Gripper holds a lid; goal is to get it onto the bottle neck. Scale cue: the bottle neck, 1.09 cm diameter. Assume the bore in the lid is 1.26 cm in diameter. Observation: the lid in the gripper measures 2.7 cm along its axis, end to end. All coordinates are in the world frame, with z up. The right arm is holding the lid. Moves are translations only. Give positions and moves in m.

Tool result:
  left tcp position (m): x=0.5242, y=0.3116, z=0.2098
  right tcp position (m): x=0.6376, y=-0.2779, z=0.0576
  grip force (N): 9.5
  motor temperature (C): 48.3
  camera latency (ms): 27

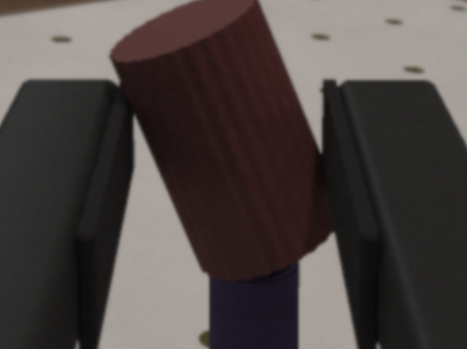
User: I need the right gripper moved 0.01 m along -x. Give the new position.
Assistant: x=0.6276, y=-0.2779, z=0.0576
